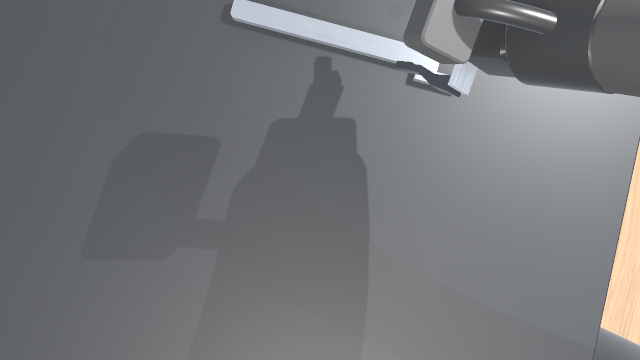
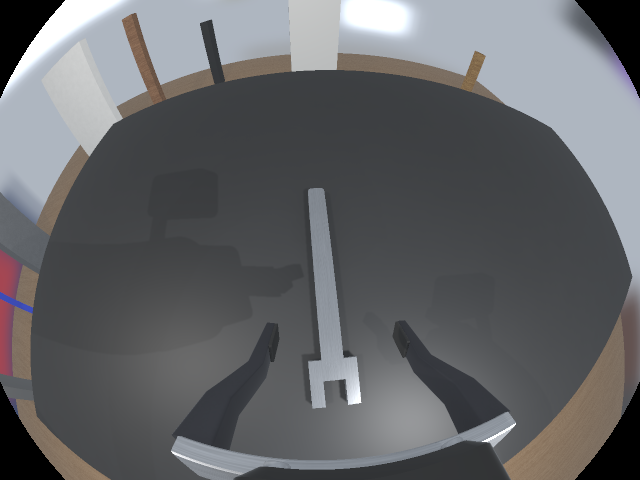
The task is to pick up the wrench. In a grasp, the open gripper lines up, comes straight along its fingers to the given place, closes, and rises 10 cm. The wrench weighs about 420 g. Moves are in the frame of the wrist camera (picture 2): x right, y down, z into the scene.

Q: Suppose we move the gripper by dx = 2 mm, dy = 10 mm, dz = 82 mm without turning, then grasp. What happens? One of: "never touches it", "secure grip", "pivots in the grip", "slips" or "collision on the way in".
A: never touches it
